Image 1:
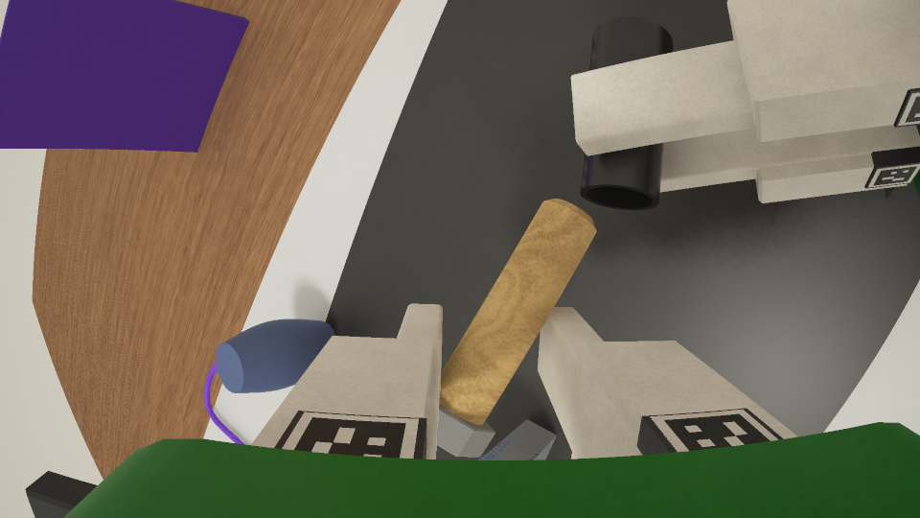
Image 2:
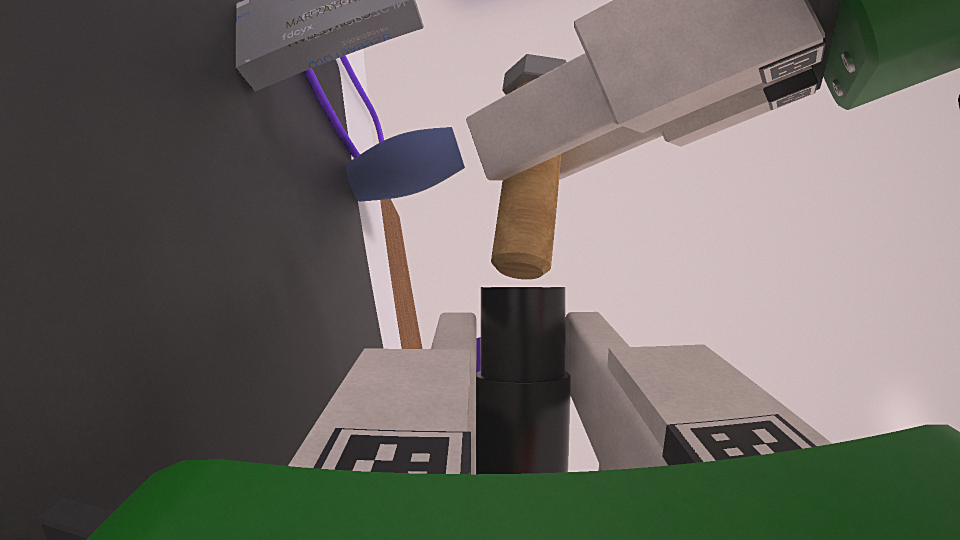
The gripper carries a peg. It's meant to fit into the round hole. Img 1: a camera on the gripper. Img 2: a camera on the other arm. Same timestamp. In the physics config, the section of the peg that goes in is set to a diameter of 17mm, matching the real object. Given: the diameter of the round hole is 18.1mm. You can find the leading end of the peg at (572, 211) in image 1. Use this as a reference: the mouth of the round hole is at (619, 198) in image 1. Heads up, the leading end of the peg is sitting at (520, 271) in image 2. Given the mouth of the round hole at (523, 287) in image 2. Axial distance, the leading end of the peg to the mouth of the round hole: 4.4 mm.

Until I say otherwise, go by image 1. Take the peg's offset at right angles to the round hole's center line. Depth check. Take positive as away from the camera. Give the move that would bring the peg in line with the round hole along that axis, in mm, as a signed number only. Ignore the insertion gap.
-4.1
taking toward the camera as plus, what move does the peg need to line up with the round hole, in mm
+4.1 mm
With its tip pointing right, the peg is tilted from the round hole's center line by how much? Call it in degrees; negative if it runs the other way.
21
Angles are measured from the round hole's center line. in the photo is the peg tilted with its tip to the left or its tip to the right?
right
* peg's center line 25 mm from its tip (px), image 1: (527, 289)
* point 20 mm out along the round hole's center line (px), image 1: (610, 271)
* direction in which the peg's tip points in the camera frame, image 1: [0.52, -0.85, 0.06]
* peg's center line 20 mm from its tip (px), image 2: (527, 208)
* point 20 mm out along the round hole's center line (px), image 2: (522, 209)
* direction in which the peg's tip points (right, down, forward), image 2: [-0.14, 0.93, -0.35]
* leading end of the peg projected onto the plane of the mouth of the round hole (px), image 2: (520, 286)
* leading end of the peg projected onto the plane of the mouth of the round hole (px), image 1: (575, 196)
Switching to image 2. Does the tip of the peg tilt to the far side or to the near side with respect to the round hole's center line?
near side
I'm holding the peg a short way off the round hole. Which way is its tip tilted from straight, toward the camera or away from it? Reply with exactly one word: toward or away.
toward
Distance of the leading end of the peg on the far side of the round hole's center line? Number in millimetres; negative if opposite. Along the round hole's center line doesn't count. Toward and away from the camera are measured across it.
12.9
